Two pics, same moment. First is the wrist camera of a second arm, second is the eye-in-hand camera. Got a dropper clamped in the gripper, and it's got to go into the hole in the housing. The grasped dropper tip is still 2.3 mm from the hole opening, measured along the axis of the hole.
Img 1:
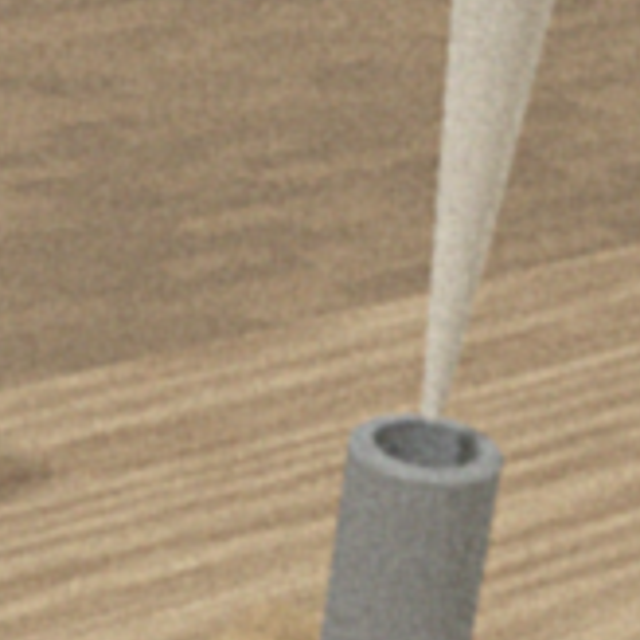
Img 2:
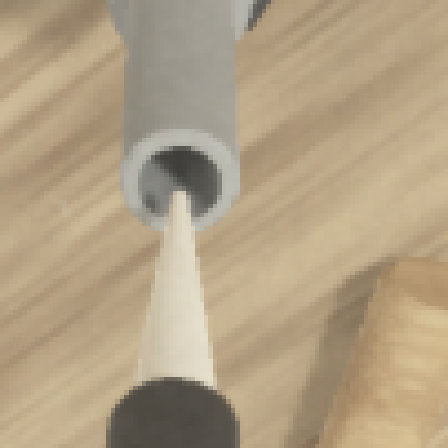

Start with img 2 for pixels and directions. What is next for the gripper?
It's lined up and straight, so guide it straight in.
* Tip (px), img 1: (432, 414)
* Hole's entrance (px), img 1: (426, 444)
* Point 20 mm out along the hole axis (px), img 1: (470, 173)
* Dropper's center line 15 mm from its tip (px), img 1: (466, 214)
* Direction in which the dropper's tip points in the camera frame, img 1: [-0.12, 0.81, 0.58]
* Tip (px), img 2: (179, 198)
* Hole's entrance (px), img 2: (179, 184)
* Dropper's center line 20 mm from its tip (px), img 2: (176, 318)
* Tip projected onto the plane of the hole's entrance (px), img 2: (179, 185)
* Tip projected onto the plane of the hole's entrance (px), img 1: (427, 444)
